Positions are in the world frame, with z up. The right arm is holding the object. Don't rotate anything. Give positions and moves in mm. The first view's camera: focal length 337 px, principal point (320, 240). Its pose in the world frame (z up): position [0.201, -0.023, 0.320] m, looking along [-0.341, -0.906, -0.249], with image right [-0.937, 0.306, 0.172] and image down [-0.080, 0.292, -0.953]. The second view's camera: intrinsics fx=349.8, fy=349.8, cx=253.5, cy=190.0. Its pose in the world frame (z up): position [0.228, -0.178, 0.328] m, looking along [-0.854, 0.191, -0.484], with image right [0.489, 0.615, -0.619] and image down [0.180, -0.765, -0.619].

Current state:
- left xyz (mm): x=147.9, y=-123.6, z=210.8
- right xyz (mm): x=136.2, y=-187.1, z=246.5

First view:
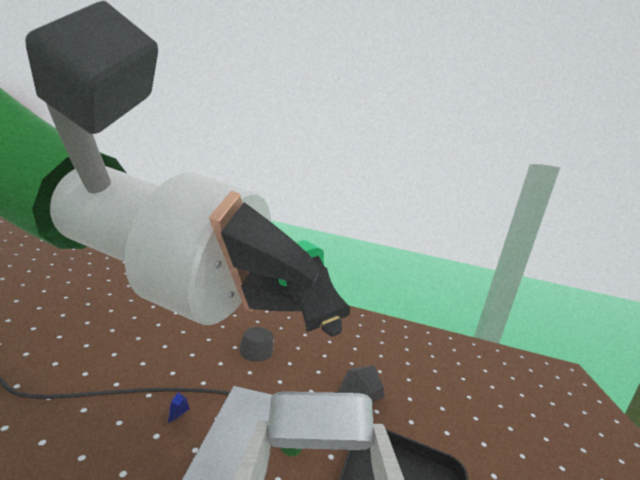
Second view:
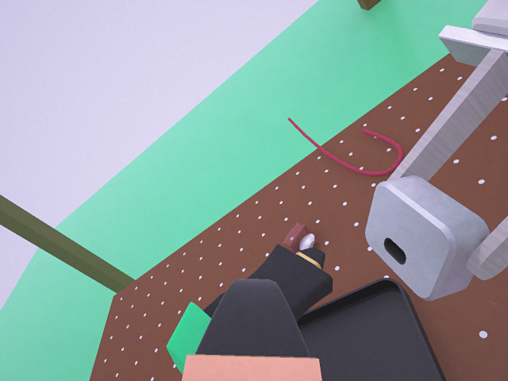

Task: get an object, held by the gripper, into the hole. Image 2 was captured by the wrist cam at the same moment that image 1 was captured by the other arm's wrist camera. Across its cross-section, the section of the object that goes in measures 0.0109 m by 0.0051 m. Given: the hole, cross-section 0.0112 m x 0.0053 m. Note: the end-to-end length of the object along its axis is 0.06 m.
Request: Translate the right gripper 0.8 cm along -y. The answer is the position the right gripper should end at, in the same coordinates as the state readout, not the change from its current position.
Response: x=136.2, y=-195.1, z=246.5
